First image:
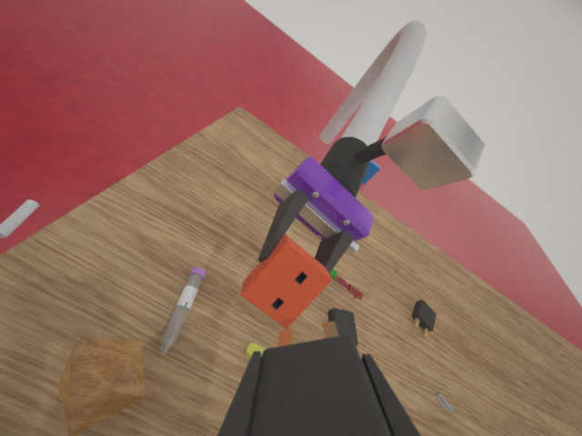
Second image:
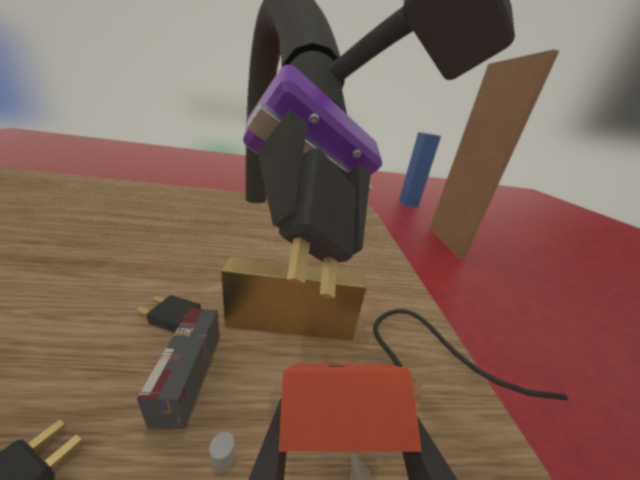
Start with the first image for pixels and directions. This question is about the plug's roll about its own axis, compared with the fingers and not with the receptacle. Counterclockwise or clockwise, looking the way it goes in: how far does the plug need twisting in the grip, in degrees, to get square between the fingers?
clockwise, 12 degrees

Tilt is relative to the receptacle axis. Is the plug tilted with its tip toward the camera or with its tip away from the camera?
It's tilted 3° with its tip away from the camera.

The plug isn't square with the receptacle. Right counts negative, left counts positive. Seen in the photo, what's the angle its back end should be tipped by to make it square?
-6°

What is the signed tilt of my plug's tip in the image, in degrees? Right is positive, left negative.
6°

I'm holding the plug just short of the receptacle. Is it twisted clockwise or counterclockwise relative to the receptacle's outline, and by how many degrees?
Clockwise, 37 degrees.

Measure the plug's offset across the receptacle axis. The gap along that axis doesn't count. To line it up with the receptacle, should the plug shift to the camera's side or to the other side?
the camera's side

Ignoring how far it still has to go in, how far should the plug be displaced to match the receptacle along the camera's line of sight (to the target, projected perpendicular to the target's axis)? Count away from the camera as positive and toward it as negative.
-7.2 mm

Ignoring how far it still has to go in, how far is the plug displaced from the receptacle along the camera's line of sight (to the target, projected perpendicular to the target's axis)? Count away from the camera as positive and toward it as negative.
+7.2 mm

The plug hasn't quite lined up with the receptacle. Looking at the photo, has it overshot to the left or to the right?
It has overshot to the right.
